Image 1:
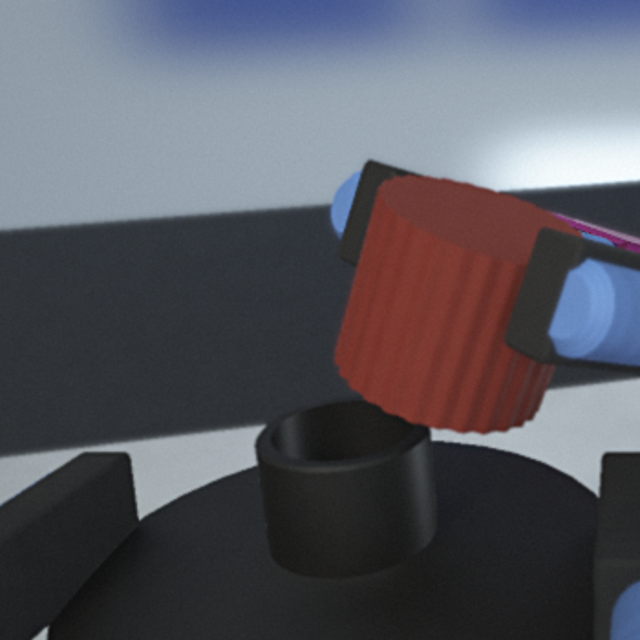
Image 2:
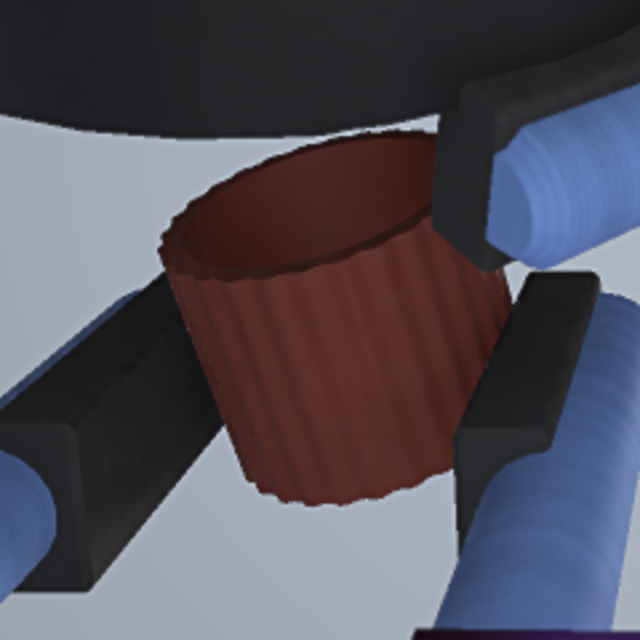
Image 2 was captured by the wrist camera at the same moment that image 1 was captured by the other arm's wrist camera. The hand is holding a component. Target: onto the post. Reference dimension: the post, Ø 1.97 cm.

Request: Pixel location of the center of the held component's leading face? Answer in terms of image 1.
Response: [440, 375]
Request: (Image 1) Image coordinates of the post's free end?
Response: [344, 428]
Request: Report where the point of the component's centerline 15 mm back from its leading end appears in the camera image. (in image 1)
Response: [475, 264]
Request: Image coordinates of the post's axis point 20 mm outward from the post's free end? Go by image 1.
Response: [326, 263]
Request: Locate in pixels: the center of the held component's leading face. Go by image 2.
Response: [319, 197]
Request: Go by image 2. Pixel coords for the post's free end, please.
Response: [308, 70]
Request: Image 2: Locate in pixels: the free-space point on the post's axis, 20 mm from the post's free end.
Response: [324, 245]
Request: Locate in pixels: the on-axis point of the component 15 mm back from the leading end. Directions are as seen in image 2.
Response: [370, 352]
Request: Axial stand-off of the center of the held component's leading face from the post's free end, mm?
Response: 4.4 mm
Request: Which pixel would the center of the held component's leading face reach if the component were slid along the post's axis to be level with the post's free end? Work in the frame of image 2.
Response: [315, 155]
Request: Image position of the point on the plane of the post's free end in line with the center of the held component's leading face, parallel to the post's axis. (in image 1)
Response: [443, 408]
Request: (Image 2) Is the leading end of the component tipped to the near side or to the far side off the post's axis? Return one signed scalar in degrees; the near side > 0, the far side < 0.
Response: -16
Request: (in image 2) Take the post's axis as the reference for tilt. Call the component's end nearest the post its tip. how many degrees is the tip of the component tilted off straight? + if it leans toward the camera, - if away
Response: -16°
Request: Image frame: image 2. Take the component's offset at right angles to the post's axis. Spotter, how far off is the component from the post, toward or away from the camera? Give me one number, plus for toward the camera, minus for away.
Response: +11.9 mm
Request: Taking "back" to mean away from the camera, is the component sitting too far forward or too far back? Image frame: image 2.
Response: too far forward
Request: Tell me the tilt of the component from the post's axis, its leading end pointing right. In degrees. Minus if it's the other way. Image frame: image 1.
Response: -18
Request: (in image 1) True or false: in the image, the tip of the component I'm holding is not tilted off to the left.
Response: False
